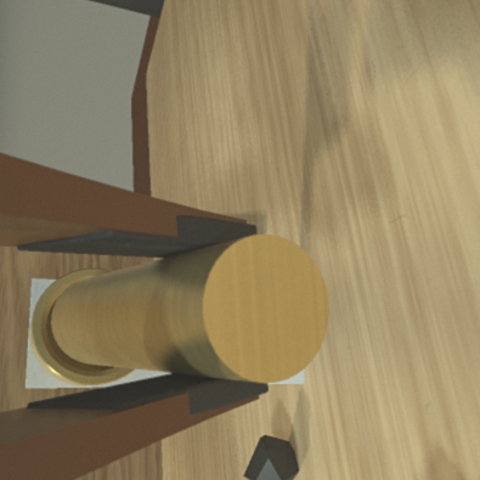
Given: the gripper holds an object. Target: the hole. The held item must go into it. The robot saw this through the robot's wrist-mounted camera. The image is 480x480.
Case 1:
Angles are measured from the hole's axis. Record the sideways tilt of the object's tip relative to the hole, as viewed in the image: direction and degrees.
Left, 12°
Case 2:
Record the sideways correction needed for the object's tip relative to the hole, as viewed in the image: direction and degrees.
Right, 12°
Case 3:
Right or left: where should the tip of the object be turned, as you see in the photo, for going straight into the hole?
right
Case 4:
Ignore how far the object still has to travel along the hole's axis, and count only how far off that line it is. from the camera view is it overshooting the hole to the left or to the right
to the left
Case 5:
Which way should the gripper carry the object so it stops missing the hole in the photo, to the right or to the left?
It should carry it to the right.
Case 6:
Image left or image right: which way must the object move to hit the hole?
Image right
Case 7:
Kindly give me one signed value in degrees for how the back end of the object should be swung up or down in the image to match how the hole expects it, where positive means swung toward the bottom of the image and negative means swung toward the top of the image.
-4°
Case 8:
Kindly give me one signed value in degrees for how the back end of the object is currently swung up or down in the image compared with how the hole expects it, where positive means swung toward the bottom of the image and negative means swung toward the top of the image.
+4°
